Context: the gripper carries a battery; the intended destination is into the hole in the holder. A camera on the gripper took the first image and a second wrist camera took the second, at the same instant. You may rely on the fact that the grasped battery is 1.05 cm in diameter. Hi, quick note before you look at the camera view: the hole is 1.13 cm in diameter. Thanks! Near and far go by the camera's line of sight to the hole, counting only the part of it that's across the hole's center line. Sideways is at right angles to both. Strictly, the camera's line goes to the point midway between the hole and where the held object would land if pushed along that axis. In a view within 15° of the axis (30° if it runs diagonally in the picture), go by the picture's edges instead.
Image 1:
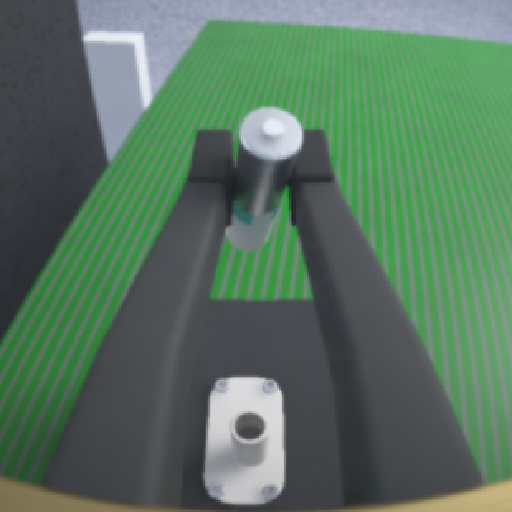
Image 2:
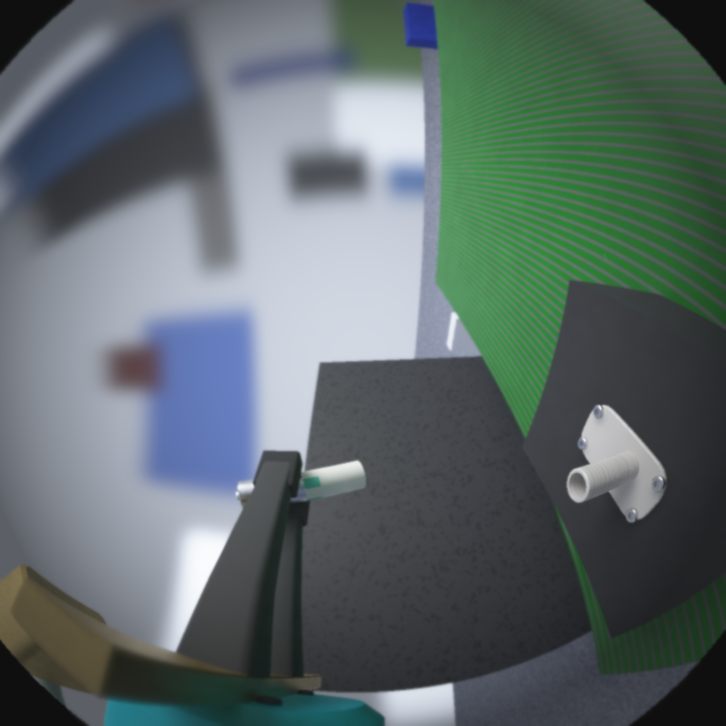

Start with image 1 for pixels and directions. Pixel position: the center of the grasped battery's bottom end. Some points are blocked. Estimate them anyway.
(247, 231)

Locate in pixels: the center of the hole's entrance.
(249, 426)

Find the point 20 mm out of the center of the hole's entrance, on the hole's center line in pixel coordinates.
(248, 406)

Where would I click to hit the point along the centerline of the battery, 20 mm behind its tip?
(256, 196)

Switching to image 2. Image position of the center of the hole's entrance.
(577, 486)

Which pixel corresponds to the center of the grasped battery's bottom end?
(361, 474)

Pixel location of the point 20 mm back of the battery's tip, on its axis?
(308, 485)

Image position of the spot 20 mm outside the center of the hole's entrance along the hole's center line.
(538, 497)

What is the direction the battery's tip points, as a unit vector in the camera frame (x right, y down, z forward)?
[0.93, -0.09, 0.36]

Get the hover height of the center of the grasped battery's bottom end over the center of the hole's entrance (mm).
83.8

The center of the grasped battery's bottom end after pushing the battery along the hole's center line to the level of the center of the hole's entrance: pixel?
(555, 449)

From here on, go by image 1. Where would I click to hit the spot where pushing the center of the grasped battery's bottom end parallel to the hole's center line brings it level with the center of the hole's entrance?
(252, 377)

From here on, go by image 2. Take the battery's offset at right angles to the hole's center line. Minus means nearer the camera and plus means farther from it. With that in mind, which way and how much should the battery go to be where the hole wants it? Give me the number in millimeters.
-10.9 mm

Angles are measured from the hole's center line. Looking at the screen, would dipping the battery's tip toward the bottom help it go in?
Yes

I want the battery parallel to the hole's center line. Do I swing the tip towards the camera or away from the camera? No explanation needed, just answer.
towards

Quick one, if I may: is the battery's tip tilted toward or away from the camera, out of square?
Away

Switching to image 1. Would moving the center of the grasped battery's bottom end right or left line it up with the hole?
left

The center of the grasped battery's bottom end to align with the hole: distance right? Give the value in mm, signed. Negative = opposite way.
-2.1
